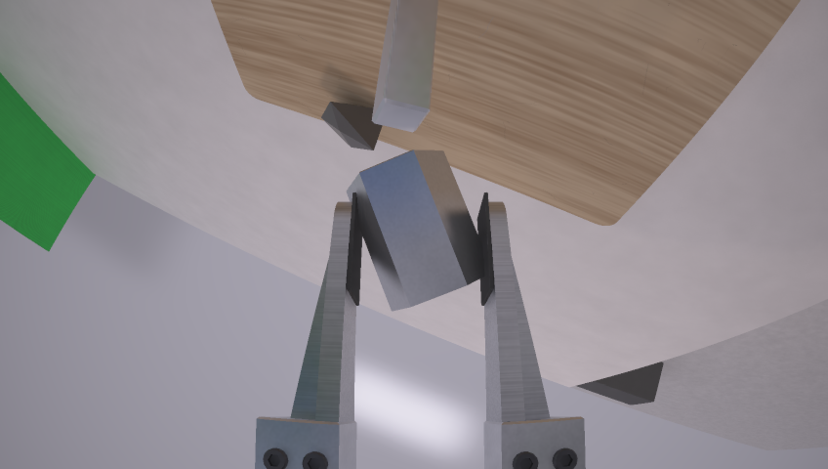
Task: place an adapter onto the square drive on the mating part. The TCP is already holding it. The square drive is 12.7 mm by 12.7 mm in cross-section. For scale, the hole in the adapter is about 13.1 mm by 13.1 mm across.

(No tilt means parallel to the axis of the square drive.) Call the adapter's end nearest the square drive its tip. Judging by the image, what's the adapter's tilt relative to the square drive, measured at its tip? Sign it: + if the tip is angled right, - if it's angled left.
-27°
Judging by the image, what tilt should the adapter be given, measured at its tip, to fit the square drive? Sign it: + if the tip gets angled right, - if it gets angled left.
27°
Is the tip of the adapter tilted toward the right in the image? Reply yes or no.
no
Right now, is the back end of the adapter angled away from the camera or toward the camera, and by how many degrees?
Away from the camera, 10 degrees
